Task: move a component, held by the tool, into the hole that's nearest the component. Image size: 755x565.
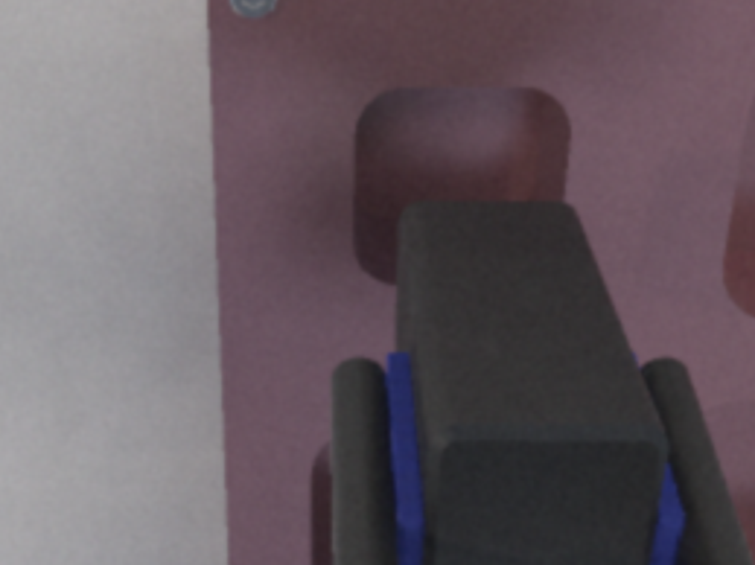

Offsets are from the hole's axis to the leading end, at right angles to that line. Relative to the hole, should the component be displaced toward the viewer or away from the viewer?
Away from the viewer
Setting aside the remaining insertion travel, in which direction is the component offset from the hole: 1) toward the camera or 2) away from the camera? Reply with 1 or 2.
1
